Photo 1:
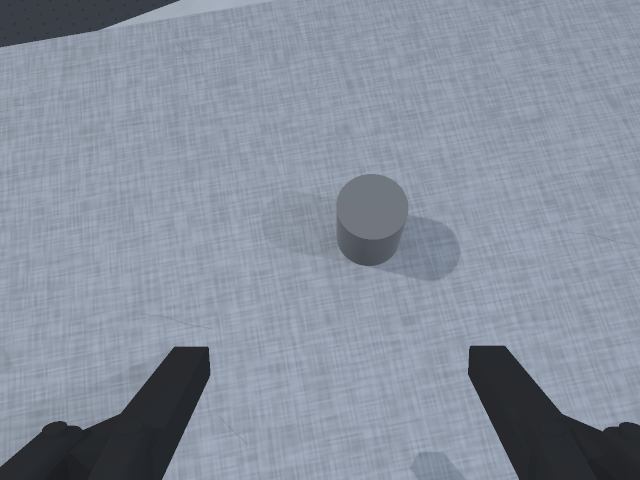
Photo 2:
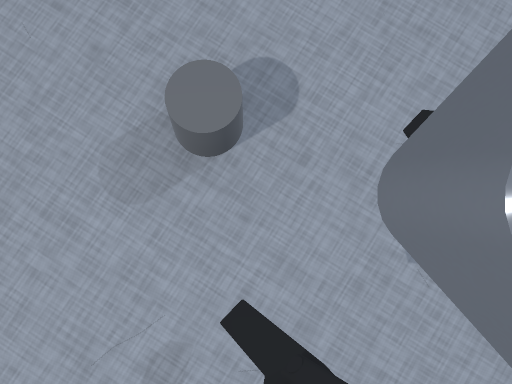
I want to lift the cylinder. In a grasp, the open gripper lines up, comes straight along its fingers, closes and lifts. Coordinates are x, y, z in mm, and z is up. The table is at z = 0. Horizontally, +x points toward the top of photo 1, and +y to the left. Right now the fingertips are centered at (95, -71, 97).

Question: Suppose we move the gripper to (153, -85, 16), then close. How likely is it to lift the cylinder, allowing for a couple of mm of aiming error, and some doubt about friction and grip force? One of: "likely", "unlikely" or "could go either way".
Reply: unlikely

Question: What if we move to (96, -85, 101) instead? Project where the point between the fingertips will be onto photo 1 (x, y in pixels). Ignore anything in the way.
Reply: (390, 351)

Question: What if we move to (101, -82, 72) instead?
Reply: (370, 353)

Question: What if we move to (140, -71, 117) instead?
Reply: (336, 177)

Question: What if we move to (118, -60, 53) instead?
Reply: (306, 316)

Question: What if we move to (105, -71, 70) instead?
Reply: (337, 343)

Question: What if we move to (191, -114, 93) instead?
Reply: (460, 75)

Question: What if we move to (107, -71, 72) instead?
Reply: (337, 332)

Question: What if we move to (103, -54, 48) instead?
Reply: (291, 359)
